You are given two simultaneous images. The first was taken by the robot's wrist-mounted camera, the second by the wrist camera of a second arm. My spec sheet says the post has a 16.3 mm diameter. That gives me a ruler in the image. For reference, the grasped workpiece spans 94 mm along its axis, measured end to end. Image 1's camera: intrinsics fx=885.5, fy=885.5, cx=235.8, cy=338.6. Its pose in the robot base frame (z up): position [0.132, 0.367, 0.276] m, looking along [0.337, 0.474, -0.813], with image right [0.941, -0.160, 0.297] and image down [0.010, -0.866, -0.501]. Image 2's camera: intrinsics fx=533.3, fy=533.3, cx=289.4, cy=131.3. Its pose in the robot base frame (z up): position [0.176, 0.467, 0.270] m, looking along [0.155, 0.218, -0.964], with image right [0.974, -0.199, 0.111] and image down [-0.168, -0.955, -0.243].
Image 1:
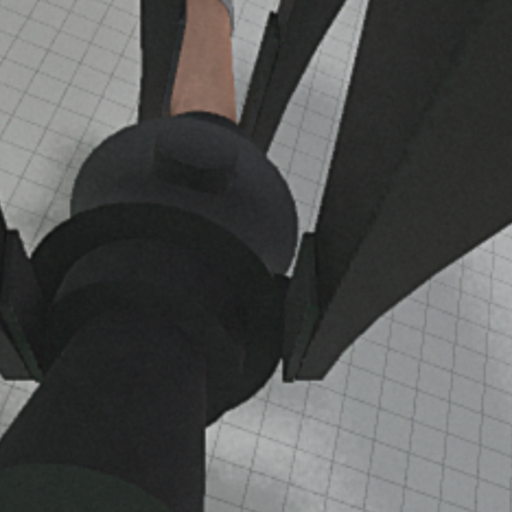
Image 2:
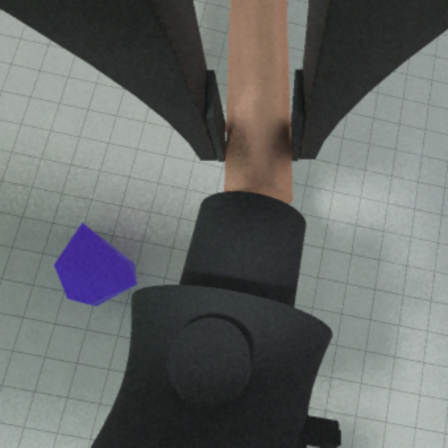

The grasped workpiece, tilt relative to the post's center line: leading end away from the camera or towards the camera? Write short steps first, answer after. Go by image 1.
Leading end at [202, 168]
50 mm back along its center line: [152, 321]
If it were straight, that would be at [206, 358]
The difference has a component of 32.8 px towards the camera
At about 4.69 px/mm, that's 32.8 / 4.69 = 7.0 mm
Its back end leans asin(7.0 / 50) = 8° that way, so its leading end points away from the camera
Answer: away
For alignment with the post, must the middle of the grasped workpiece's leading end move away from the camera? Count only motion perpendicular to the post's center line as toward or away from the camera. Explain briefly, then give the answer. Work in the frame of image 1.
Image 1: leading end at [202, 168], post at [200, 178]
Image 2: leading end at [253, 215], post at [258, 199]
Let g be the gap along the axis, d the offset away from image 1's camera, and s the offset to the right in image 1
s ≈ 0.4 mm
In image 1 it looks -2.0 mm out along the axis: 0.58 g + 0.82 d = -2.0
In image 2 it looks 3.5 mm out along the axis: 0.94 g + 0.33 d - 0.08 s = 3.5
Solving: g = 6.1 mm, d = -6.8 mm
Answer: yes
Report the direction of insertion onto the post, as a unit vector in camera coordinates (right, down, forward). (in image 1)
[-0.04, -0.71, 0.70]
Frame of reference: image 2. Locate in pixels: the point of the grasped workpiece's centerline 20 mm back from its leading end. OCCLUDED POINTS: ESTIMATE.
[234, 307]
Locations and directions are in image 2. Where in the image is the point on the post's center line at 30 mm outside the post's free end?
[258, 335]
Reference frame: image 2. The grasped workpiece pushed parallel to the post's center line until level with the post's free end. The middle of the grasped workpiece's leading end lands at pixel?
[253, 189]
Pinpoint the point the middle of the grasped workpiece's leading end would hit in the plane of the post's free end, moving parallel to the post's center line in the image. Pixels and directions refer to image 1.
[202, 150]
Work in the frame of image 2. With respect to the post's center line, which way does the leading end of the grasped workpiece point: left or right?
right
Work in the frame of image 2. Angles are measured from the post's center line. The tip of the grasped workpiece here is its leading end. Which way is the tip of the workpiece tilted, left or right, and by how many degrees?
Right, 11 degrees
